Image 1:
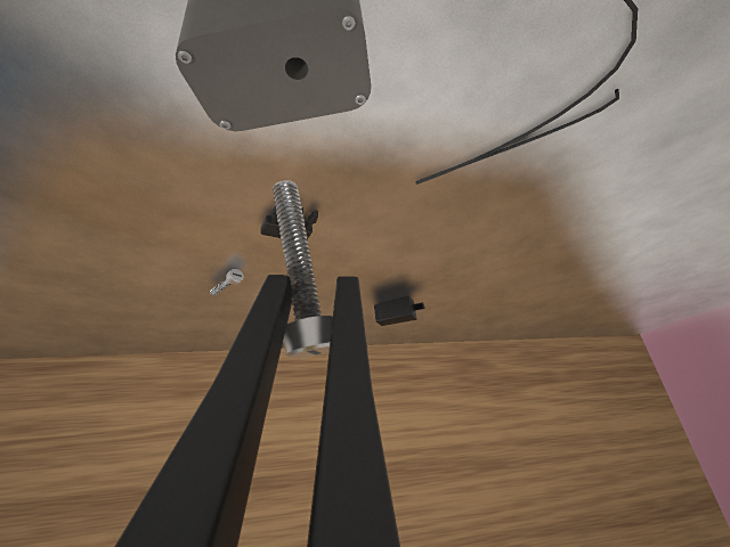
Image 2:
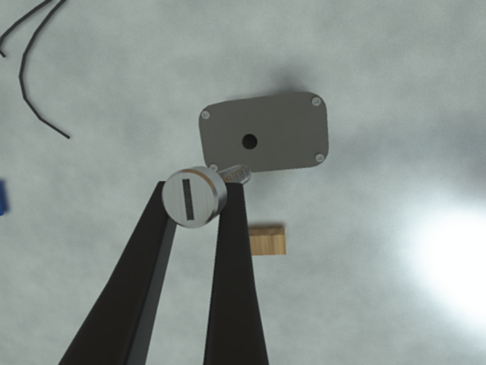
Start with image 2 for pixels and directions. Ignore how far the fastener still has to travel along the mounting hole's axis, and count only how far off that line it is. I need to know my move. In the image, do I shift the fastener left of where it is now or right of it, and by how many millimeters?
Left of it, 3.9 mm
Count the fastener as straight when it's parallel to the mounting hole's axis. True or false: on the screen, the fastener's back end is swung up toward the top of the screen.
True
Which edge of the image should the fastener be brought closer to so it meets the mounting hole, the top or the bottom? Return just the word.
top
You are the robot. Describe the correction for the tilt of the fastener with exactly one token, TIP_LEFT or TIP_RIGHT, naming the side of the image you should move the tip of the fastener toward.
TIP_LEFT
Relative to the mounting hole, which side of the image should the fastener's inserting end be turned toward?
Left
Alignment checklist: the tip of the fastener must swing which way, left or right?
left
